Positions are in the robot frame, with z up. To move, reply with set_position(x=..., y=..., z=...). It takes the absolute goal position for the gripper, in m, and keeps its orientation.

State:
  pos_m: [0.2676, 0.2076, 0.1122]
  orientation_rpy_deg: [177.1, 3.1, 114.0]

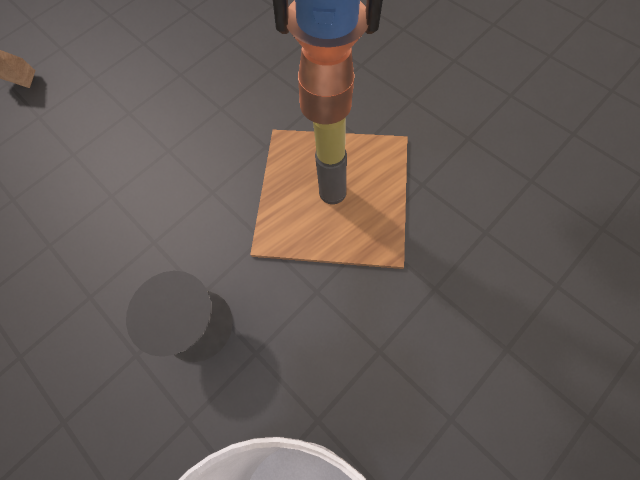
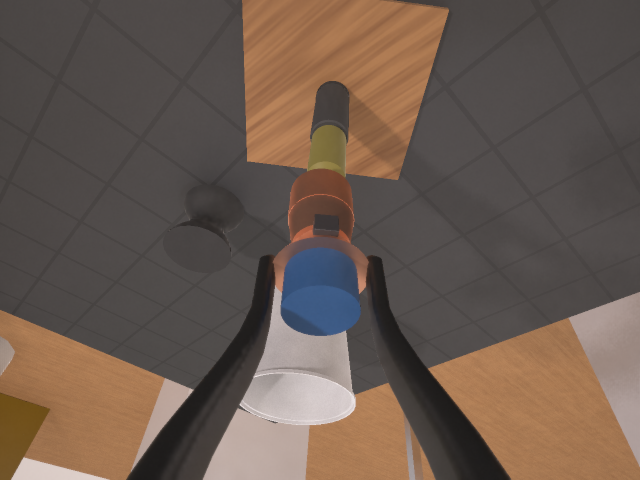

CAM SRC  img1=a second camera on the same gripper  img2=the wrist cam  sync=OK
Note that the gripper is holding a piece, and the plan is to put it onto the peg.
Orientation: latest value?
[177.1, 3.1, 114.0]

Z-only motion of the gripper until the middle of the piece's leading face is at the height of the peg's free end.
set_position(x=0.2676, y=0.2076, z=0.1059)
